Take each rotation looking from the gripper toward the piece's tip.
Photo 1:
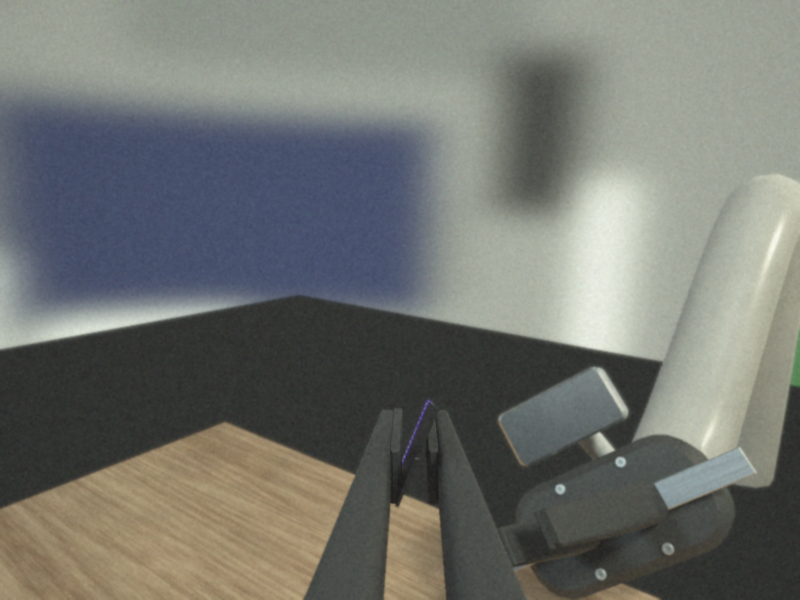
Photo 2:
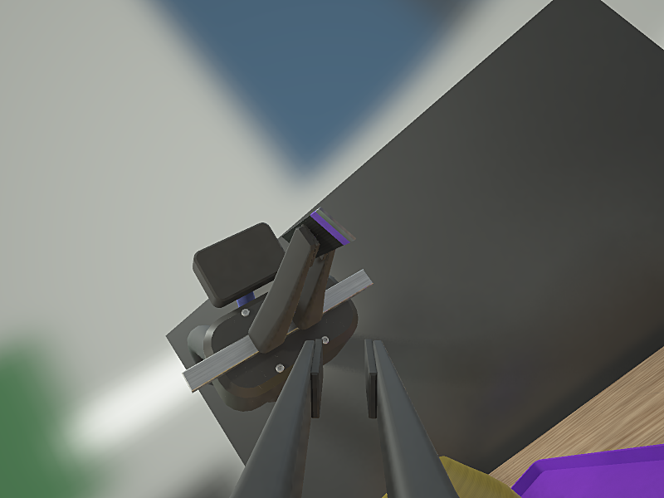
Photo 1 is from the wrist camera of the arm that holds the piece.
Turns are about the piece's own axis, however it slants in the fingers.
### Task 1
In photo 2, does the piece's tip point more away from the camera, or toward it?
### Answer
toward

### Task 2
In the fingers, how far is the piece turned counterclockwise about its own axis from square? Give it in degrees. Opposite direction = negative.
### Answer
-23

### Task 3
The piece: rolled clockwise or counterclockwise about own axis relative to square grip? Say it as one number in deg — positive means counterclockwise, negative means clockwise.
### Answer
-23
